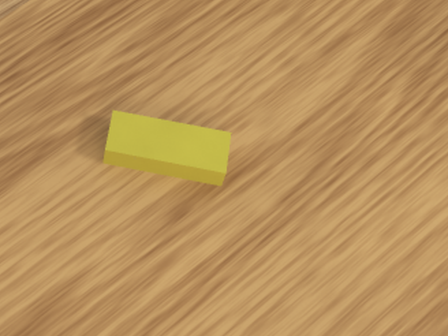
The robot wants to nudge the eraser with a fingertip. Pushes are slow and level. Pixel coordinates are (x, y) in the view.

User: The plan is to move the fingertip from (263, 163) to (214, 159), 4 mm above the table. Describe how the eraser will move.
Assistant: It slides along with almost no turn.
